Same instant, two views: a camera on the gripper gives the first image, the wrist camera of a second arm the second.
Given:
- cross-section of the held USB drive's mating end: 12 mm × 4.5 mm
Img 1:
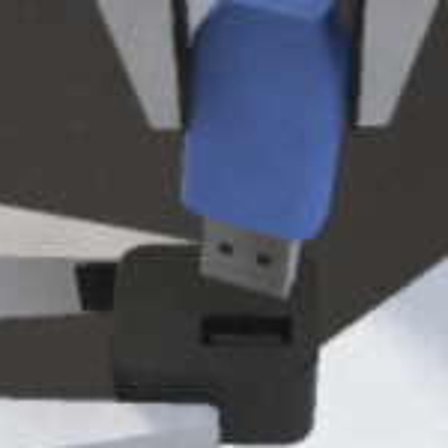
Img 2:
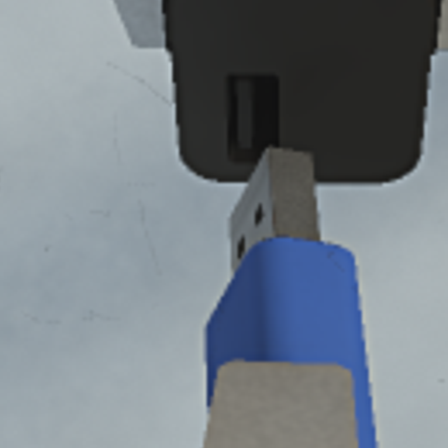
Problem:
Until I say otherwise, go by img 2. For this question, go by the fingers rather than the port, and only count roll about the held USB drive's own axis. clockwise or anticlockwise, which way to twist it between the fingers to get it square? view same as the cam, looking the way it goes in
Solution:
anticlockwise

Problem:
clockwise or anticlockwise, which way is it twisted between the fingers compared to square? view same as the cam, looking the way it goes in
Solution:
clockwise

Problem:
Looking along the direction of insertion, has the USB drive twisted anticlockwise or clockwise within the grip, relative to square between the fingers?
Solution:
clockwise

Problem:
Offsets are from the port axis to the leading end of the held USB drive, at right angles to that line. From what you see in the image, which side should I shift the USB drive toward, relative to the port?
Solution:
The left

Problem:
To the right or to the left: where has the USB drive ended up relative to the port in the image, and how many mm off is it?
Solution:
To the right, 1.8 mm

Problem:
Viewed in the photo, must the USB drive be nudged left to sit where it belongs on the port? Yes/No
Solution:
Yes

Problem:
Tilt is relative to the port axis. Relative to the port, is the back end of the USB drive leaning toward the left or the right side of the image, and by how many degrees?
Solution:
Toward the right side, 5 degrees

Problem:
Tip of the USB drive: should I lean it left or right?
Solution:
Right.

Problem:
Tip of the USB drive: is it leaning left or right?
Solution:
Left.

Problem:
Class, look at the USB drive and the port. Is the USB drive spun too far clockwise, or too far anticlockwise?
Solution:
clockwise

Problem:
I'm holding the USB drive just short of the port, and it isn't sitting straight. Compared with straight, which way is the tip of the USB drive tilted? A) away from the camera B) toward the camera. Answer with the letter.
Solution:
B

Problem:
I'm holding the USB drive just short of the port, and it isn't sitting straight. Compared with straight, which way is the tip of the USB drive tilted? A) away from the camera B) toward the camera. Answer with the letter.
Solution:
B

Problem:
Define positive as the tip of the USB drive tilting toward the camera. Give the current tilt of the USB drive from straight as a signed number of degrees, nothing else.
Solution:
4
